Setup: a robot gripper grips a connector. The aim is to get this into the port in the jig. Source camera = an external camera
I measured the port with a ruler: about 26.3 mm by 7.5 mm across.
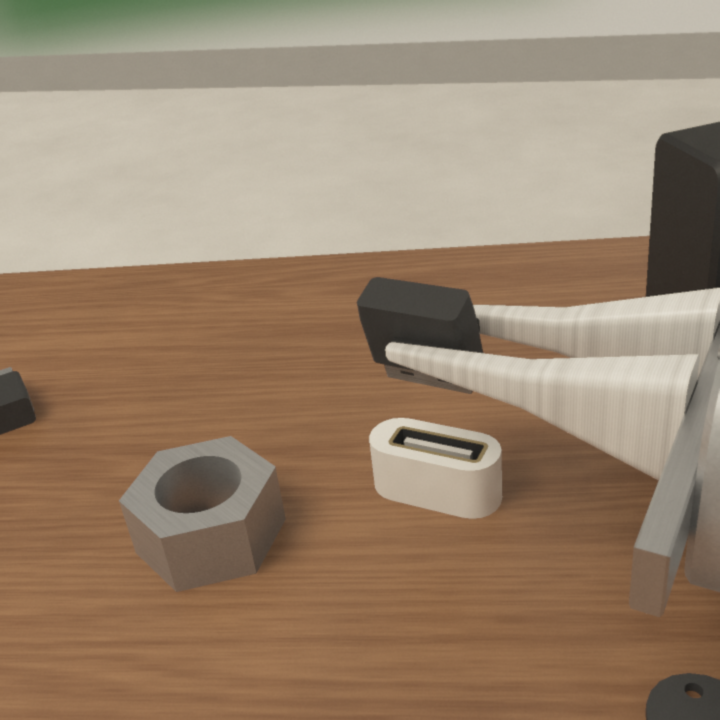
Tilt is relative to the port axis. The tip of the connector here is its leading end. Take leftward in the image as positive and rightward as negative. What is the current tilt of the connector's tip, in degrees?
-8°
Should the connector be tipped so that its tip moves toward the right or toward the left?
Its tip should move toward the left.
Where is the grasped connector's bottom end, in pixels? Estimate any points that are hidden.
[433, 376]
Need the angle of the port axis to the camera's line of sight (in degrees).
52
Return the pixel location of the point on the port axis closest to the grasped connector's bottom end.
[433, 377]
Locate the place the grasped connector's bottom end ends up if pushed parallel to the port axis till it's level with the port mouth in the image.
[437, 443]
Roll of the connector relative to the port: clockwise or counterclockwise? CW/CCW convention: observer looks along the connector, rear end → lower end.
clockwise
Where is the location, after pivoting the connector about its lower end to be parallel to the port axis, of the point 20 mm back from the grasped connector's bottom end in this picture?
[428, 314]
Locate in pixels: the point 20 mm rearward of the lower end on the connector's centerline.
[419, 326]
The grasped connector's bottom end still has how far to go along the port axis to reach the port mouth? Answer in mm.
23.3 mm
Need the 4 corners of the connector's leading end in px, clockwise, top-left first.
[396, 360], [480, 376], [471, 395], [387, 377]
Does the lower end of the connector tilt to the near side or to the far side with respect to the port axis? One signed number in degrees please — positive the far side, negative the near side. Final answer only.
14
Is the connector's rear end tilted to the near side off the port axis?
yes
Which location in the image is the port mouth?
[437, 444]
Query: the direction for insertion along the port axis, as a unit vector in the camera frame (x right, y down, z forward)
[0.10, 0.85, 0.52]
